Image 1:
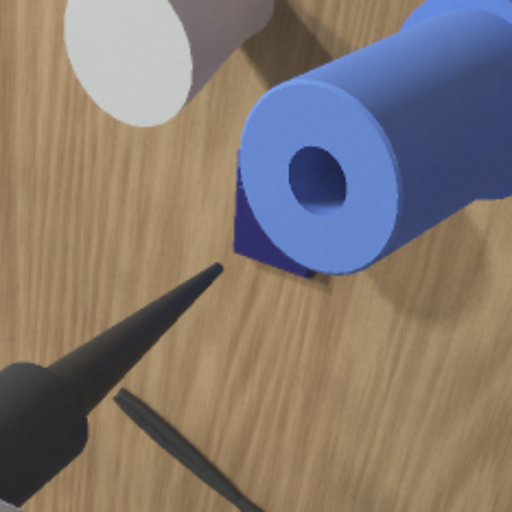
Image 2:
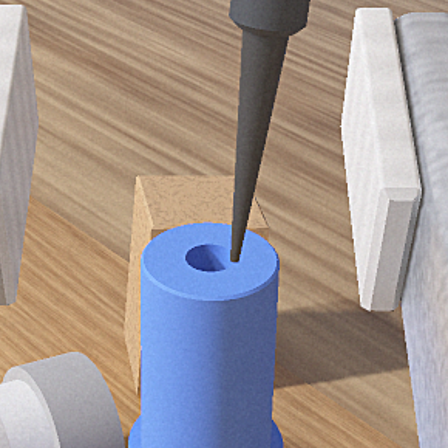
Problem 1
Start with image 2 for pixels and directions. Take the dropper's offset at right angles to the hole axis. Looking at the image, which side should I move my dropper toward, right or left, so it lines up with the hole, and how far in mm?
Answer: Left, 3 mm

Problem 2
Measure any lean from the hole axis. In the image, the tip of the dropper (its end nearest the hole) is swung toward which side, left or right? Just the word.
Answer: left

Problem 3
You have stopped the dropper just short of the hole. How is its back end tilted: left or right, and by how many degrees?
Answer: Right, 5°

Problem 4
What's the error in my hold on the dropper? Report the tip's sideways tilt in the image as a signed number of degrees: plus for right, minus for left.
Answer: -5°

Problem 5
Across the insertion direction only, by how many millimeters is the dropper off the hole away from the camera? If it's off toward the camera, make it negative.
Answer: -11 mm

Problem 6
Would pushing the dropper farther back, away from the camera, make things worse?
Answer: No

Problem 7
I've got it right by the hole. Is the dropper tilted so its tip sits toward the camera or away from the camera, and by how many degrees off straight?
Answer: Tip toward the camera, 6°
